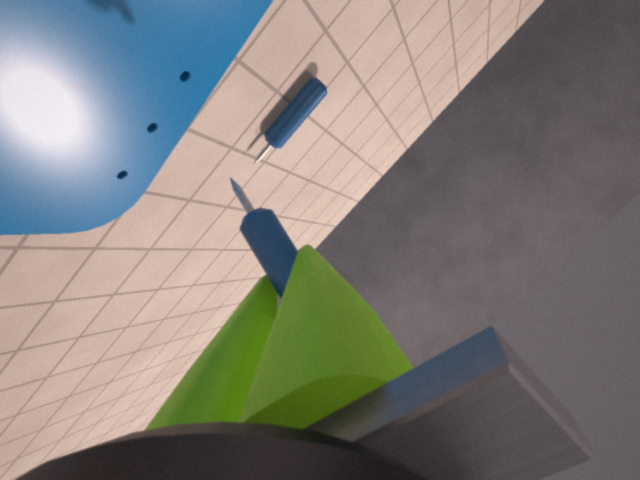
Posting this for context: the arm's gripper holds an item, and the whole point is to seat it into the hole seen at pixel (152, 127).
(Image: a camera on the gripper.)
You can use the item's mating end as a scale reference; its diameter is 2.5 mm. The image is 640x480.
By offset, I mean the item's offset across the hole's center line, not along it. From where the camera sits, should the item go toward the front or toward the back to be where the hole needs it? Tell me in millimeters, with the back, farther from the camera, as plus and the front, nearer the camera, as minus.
+3.2 mm
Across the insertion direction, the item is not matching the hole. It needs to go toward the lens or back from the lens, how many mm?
Back from the lens, 3.2 mm.
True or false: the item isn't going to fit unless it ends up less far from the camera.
False
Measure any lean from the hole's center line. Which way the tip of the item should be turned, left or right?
It should be turned to the left.
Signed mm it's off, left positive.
-7.1 mm
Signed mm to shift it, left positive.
7.1 mm
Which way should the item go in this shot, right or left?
It should go left.
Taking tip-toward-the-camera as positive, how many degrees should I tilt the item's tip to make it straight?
-5.3 degrees
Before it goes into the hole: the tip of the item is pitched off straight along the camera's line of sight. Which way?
Toward the lens
